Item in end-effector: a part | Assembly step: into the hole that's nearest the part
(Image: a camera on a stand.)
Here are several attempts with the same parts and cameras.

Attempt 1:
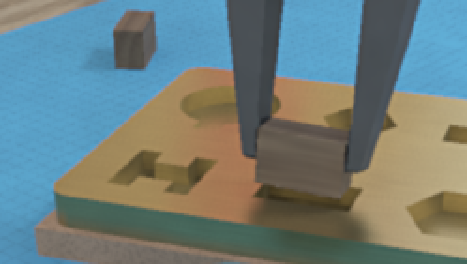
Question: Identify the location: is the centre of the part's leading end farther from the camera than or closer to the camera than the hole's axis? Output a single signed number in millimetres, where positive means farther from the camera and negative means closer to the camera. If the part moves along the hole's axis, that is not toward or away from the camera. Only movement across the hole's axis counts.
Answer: -1
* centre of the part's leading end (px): (302, 184)
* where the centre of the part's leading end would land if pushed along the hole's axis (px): (302, 193)
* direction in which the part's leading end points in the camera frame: [-0.10, 0.88, 0.46]

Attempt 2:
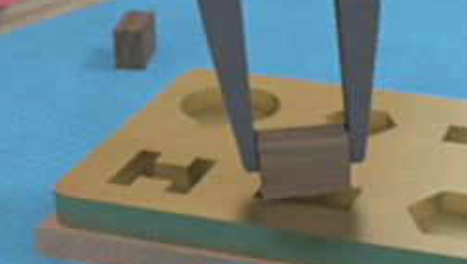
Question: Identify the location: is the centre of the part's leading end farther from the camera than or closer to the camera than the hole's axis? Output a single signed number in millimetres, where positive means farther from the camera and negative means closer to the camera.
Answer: 3
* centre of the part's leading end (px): (305, 186)
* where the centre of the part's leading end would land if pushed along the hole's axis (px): (305, 190)
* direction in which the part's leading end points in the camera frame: [0.04, 0.82, 0.57]

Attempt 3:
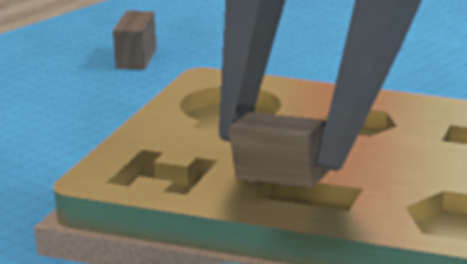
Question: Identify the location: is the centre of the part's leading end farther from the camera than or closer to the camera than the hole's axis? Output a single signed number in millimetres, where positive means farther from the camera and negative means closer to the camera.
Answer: 12
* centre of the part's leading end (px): (282, 175)
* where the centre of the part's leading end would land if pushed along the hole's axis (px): (282, 180)
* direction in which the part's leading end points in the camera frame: [0.08, 0.85, 0.52]

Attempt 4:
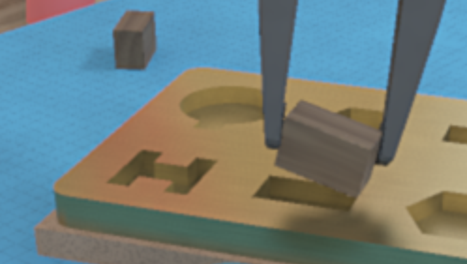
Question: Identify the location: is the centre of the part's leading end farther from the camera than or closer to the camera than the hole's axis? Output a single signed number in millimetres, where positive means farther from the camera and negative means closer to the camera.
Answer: -3
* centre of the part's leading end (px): (322, 173)
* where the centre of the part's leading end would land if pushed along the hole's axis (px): (321, 196)
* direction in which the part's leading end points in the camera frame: [-0.23, 0.75, 0.62]

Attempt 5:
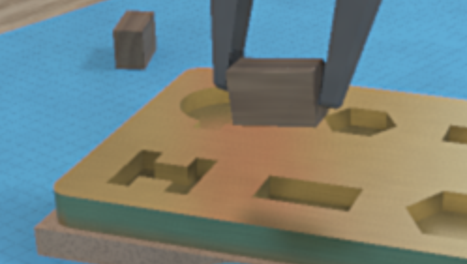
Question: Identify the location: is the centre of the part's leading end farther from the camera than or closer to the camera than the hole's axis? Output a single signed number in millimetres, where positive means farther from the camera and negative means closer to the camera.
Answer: 17
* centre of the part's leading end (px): (281, 119)
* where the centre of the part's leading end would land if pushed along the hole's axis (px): (281, 175)
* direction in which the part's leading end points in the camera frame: [0.08, 0.86, 0.51]

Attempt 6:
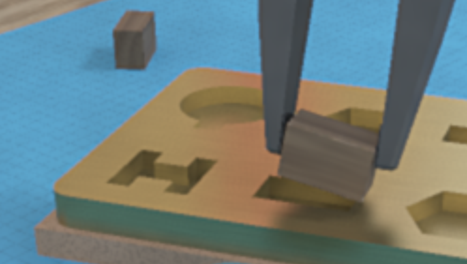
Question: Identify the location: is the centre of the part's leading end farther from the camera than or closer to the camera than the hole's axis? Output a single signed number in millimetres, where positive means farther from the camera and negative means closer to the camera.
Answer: -3
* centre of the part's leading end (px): (325, 180)
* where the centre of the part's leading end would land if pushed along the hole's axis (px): (324, 196)
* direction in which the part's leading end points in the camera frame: [-0.20, 0.79, 0.57]

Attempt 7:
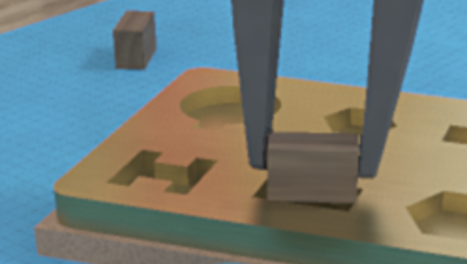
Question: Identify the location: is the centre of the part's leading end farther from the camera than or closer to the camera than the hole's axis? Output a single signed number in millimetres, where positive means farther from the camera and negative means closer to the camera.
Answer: -1
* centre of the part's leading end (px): (313, 193)
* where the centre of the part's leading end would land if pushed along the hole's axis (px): (313, 193)
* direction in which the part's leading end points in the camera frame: [-0.02, 0.84, 0.54]

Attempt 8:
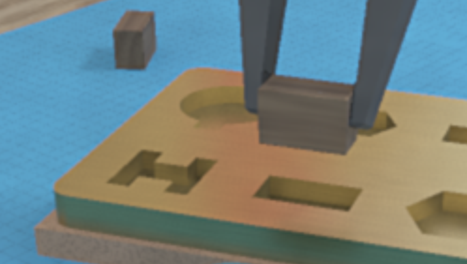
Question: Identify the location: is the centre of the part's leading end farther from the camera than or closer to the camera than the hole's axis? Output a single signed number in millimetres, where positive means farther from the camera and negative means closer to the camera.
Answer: 0
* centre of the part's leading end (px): (308, 141)
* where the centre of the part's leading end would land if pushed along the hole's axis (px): (308, 192)
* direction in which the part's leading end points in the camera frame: [-0.02, 0.84, 0.54]
